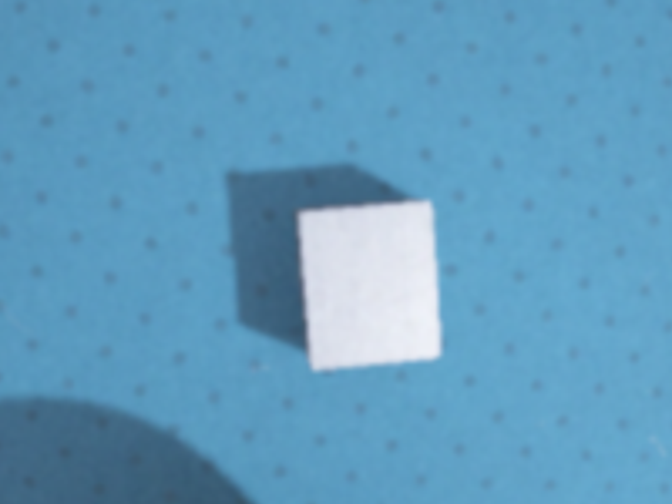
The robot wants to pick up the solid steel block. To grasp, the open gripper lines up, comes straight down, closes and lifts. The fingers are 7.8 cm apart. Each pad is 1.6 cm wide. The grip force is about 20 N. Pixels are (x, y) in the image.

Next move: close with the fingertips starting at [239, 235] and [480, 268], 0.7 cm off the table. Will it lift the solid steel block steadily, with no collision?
Yes.
